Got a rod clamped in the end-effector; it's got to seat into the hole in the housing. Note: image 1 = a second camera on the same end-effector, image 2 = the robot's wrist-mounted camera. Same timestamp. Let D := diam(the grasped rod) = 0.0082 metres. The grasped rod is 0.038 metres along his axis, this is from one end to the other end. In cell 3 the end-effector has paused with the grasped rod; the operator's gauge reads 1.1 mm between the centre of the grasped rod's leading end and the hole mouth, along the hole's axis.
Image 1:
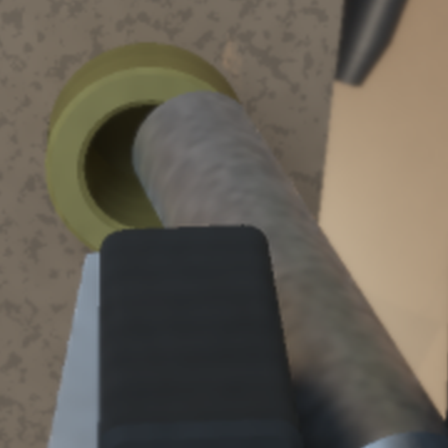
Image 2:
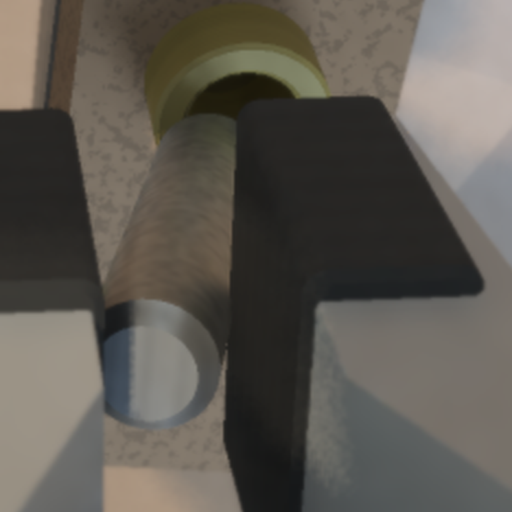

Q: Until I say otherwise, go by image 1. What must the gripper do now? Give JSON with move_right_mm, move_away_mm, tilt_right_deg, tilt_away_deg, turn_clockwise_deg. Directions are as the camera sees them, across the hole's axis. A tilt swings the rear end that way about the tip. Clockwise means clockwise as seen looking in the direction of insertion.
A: {"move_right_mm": -2.8, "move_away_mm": 2.2, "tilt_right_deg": -13, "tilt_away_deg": -15, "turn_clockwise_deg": 0}
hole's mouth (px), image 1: (149,170)
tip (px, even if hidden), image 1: (188,138)
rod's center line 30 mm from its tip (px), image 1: (347,412)
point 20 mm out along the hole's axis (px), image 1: (156,276)
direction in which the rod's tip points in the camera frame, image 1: [-0.25, -0.55, 0.80]
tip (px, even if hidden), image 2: (210,159)
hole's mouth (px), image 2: (244,124)
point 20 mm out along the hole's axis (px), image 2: (290,278)
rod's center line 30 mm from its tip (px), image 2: (163,315)
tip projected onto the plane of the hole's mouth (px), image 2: (208,152)
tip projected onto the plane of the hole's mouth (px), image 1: (188,133)
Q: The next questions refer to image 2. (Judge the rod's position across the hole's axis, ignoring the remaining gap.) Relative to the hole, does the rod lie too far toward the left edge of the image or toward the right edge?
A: It lies too far toward the left edge.
